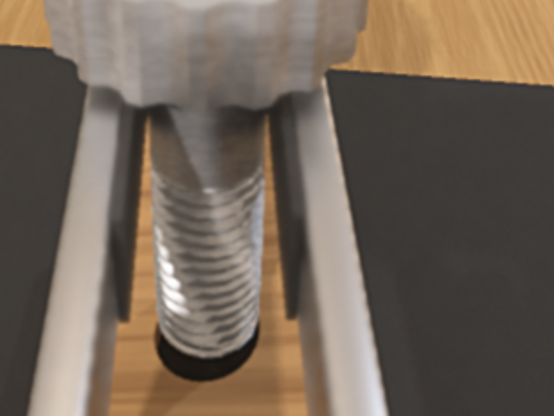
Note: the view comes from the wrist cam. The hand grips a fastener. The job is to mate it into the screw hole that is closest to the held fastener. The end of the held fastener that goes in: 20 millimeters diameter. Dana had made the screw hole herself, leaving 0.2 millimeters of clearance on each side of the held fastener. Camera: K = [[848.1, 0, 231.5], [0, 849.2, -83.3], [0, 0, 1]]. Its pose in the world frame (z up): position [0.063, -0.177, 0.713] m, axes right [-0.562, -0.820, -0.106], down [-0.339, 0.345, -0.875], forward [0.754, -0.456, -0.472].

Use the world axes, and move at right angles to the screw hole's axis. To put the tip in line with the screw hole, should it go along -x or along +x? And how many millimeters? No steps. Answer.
-x, 2.4 mm

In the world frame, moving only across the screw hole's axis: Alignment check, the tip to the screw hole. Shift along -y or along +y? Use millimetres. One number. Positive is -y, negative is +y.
-2.0

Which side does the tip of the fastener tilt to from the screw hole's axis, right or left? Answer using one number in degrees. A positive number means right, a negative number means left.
-7

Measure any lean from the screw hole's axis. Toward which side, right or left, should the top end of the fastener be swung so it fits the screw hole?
left

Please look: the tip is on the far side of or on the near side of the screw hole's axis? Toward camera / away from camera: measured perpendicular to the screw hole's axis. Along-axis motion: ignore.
far side

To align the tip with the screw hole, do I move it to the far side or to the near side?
near side

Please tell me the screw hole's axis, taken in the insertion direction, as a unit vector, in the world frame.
[0.00, 0.00, -1.00]

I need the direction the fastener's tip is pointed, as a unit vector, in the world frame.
[0.08, 0.09, -0.99]

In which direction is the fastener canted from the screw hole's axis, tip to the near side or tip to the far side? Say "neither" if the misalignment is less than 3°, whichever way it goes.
neither

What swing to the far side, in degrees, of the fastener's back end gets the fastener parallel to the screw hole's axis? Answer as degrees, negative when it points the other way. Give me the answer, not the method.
+2
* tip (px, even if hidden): (207, 312)
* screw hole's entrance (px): (206, 331)
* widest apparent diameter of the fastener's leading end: 94 px
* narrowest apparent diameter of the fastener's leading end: 83 px
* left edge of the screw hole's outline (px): (154, 343)
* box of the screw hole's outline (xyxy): [153, 285, 259, 382]
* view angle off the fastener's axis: 36°
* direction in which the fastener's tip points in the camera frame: [-0.01, 0.87, 0.48]
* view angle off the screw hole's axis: 36°
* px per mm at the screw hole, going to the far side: 4.7
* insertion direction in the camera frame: [0.11, 0.88, 0.47]
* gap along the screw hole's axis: 1.2 mm
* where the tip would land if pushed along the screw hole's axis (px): (208, 316)
